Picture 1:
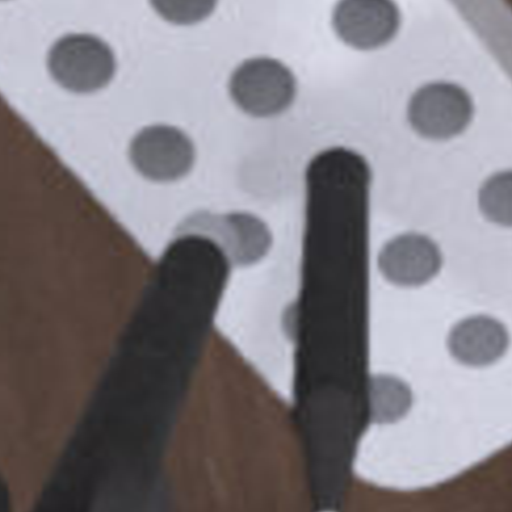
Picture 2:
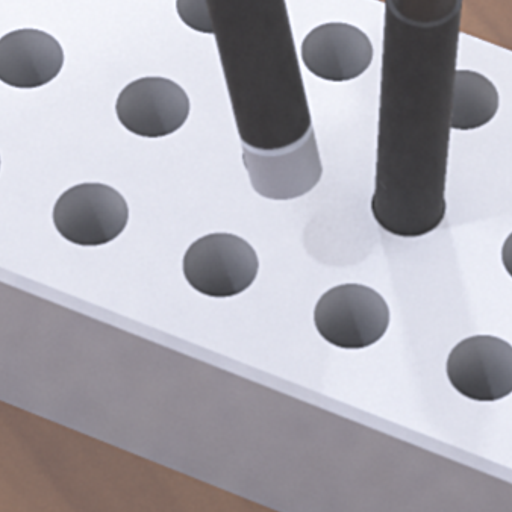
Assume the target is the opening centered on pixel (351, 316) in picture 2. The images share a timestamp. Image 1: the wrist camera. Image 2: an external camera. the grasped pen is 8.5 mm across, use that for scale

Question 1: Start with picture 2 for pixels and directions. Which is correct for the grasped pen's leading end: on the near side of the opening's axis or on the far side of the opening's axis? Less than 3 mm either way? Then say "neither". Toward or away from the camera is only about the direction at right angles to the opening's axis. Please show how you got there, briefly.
Picture 2: leading end at (287, 179), opening at (351, 316)
Picture 1: leading end at (206, 241), opening at (239, 239)
Let g be the gap along the axis, d the offset away from picture 2's camera, and s the offset to the right in picture 2
s ≈ -8.0 mm
In picture 2 it looks 15.4 mm out along the axis: 0.5 g + 0.87 d + 0.02 s = 15.4
In picture 1 it looks 0.6 mm out along the axis: 0.6 g - 0.74 d + 0.31 s = 0.6
Solving: g = 15.9 mm, d = 8.7 mm
Final answer: Far side
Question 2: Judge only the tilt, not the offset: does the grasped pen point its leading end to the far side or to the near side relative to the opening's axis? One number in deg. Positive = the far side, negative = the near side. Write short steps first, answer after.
Leading end at (287, 179)
20 mm back along its center line: (257, 53)
If it were straight, that would be at (288, 82)
The difference has a component of 31.4 px to the far side
At about 7.47 px/mm, that's 31.4 / 7.47 = 4.2 mm
Its tail end leans asin(4.2 / 20) = 12° that way, so its leading end points to the near side
Final answer: -12
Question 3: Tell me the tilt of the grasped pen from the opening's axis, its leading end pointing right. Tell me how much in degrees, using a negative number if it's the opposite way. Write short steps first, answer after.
Leading end at (287, 179)
20 mm back along its center line: (257, 53)
If it were straight, that would be at (288, 82)
The difference has a component of 31.9 px left
At about 9.09 px/mm, that's 31.9 / 9.09 = 3.5 mm
Its tail end leans asin(3.5 / 20) = 10° that way, so its leading end points right
Final answer: 10
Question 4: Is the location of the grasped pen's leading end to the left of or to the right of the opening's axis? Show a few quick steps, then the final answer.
Leading end at (287, 179), opening at (351, 316)
Gap along the axis ≈ 15.9 mm
Pushed straight in, it lands at (286, 251)
Its miss has a component of 67.1 px left
Scale that way ≈ 8.42 px/mm
Offset = 67.1 / 8.42 = 8.0 mm
Final answer: Left
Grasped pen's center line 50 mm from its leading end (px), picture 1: (111, 460)
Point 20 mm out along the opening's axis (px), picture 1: (224, 341)
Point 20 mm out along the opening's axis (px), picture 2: (356, 227)
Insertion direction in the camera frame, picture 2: [-0.09, 0.52, 0.85]
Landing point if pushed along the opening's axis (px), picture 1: (220, 167)
